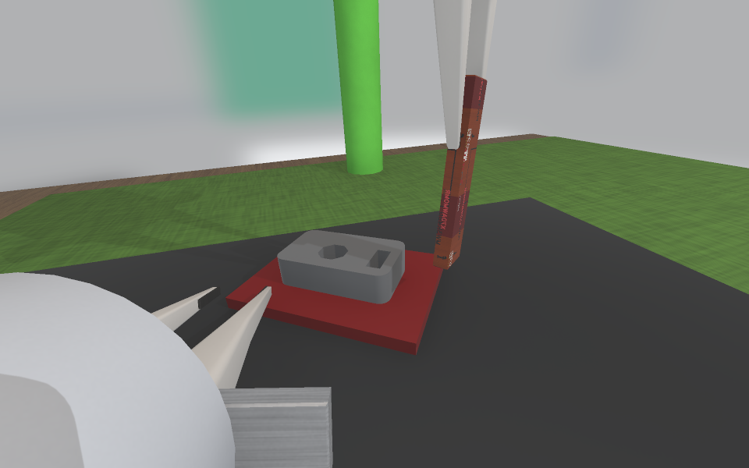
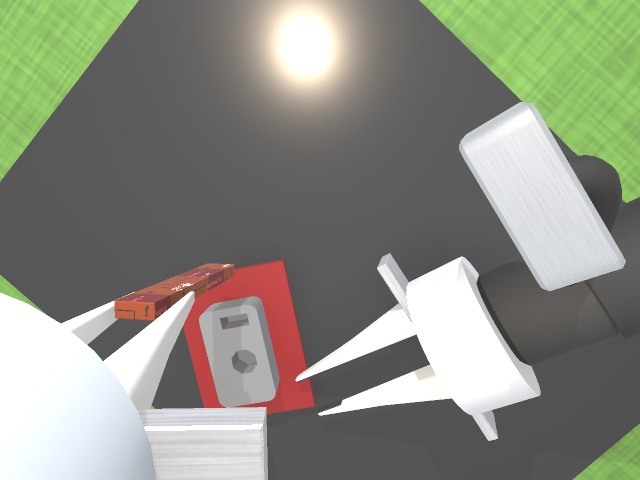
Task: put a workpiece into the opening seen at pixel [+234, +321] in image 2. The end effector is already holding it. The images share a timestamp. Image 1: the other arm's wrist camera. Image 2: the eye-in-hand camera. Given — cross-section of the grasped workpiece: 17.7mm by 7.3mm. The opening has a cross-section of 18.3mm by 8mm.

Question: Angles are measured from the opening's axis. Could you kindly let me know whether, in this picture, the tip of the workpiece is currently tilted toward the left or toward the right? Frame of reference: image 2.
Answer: The tip is tilted toward the right.
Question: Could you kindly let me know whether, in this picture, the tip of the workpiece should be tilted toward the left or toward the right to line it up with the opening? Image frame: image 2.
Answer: The tip should be tilted toward the left.
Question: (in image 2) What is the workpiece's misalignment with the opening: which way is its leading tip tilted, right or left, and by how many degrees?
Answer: Right, 6 degrees
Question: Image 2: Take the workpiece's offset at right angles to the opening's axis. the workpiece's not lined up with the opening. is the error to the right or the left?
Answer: to the left
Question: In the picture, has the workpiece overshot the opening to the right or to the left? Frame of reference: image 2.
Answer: It has overshot to the left.
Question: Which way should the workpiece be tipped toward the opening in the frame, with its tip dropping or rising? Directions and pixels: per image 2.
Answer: rising
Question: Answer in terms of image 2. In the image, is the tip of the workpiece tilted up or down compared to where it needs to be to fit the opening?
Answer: down
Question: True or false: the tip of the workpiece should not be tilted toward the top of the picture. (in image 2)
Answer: False
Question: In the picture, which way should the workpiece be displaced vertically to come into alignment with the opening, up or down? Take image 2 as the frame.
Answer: Down
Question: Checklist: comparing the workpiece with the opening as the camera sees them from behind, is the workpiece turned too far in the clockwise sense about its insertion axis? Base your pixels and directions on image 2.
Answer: Yes
